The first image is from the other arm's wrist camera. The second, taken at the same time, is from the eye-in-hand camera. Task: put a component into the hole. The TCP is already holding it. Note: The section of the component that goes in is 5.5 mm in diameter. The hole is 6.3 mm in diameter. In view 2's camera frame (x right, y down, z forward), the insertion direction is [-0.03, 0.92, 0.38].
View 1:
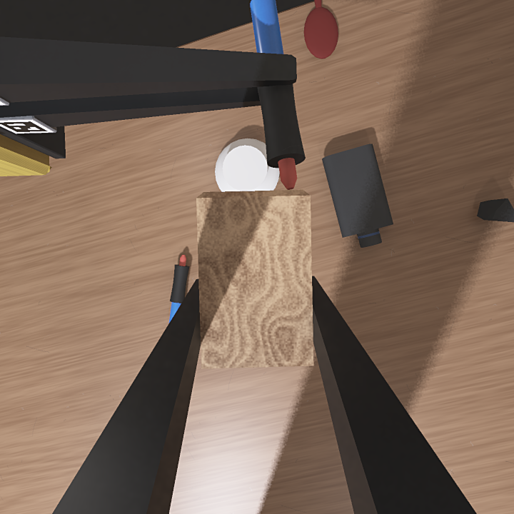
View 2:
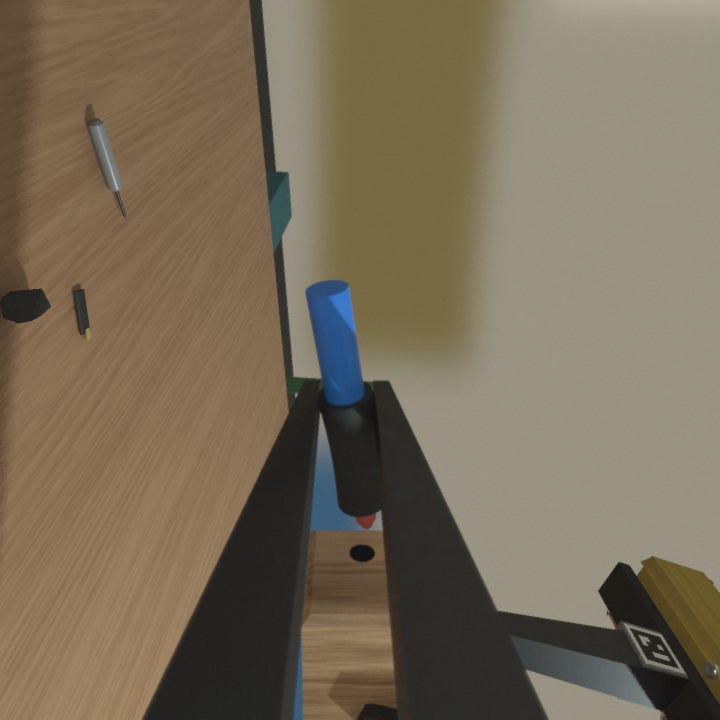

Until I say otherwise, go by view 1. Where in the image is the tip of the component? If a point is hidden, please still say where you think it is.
(290, 188)

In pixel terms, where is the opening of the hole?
(269, 198)

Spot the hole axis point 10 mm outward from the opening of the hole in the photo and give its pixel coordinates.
(268, 168)

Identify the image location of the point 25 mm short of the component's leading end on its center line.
(279, 116)

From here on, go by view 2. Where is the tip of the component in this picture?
(367, 525)

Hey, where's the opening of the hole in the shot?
(362, 552)

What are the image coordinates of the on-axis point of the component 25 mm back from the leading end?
(354, 450)

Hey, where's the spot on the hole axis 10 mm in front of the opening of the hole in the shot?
(363, 520)

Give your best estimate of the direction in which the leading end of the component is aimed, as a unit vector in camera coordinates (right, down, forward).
[0.13, 0.87, 0.48]

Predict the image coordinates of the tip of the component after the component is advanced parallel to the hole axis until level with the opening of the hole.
(366, 534)

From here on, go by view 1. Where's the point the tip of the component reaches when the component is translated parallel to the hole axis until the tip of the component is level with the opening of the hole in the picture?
(290, 197)

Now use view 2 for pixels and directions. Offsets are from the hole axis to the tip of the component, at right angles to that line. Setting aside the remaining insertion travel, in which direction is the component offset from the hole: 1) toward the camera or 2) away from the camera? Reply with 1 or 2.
2

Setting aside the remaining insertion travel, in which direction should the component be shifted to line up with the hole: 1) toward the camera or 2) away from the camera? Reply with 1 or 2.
1

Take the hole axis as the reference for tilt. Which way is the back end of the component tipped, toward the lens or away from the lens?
Toward the lens

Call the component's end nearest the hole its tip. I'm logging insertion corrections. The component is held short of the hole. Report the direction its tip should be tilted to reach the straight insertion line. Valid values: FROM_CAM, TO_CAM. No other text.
TO_CAM

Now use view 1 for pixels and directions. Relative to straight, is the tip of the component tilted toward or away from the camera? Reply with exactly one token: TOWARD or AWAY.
TOWARD

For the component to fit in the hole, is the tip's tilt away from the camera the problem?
No
